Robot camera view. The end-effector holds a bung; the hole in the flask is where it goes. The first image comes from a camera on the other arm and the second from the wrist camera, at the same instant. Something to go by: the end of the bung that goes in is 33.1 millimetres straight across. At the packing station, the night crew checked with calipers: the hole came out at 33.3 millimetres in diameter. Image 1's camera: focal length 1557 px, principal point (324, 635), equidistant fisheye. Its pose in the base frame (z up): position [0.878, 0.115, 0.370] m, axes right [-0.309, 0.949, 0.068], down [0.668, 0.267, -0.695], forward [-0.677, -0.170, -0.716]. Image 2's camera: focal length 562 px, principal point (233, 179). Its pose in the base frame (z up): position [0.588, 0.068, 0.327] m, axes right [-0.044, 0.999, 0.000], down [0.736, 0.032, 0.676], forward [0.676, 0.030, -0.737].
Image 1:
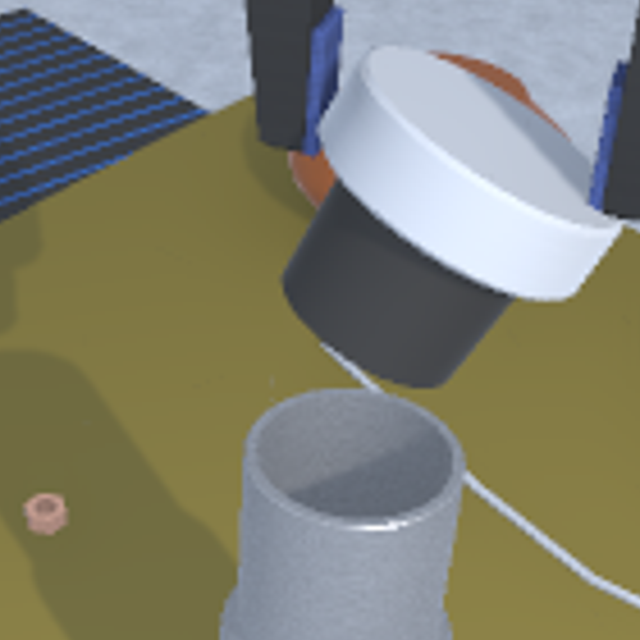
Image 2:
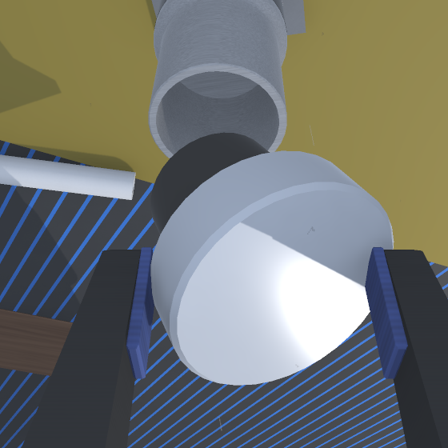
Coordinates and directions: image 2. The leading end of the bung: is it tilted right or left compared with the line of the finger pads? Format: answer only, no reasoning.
left

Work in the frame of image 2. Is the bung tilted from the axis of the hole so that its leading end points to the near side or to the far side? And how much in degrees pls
12.5° to the far side

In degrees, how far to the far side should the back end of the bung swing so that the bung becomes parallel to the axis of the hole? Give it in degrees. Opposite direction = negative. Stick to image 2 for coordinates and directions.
12.5

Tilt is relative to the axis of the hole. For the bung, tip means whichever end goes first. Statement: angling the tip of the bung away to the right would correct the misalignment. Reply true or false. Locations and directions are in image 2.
true

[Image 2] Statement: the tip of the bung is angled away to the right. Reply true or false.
false

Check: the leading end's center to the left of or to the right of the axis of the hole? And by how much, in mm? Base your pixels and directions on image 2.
0.1 mm left
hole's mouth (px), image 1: (355, 453)
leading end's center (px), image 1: (368, 321)
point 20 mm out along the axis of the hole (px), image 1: (365, 357)
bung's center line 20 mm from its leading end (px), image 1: (435, 224)
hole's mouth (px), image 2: (217, 124)
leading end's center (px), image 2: (214, 193)
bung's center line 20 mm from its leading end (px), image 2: (250, 241)
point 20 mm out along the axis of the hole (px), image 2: (215, 173)
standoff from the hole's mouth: 26.9 mm
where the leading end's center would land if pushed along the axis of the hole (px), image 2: (217, 124)
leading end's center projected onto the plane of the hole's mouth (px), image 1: (354, 453)
